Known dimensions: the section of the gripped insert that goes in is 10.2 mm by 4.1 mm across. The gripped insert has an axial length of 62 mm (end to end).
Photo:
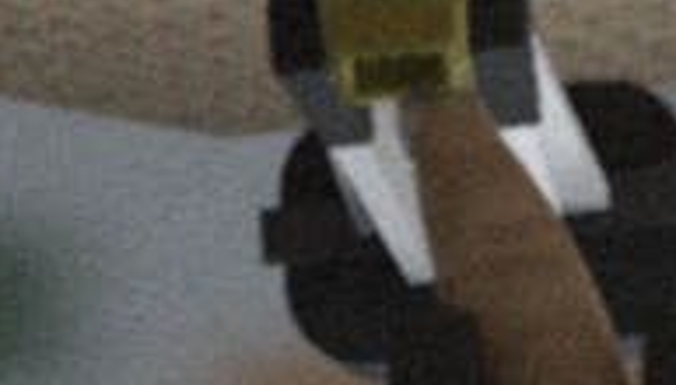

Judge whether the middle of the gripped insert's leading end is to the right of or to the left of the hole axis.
right
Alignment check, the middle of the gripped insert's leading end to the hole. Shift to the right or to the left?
left
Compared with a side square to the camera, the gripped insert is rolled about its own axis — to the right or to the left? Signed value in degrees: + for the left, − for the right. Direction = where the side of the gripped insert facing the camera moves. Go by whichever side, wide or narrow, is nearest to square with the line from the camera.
-24
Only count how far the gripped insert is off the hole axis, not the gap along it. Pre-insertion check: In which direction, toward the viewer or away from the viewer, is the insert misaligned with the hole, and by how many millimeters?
Away from the viewer, 2.5 mm
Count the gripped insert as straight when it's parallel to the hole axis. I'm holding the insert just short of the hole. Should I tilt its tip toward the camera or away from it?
Toward the camera.
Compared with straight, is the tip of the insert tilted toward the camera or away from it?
The tip is tilted 2° away from the camera.
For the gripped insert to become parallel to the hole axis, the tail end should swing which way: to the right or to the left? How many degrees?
12° left
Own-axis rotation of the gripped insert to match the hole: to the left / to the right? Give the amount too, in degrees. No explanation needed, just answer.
9° left
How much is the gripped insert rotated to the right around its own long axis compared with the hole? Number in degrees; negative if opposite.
9
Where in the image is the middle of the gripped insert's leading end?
(432, 97)
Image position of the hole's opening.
(397, 74)
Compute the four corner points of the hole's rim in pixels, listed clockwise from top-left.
(348, 61), (441, 54), (443, 87), (353, 93)
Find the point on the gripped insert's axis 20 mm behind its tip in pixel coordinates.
(477, 201)
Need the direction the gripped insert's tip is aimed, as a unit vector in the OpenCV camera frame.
[-0.29, -0.71, 0.64]
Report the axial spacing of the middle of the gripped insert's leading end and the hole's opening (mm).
1.4
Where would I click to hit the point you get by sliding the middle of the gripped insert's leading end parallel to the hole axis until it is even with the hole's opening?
(432, 90)
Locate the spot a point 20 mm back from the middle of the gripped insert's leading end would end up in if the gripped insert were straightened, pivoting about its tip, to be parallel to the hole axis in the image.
(441, 211)
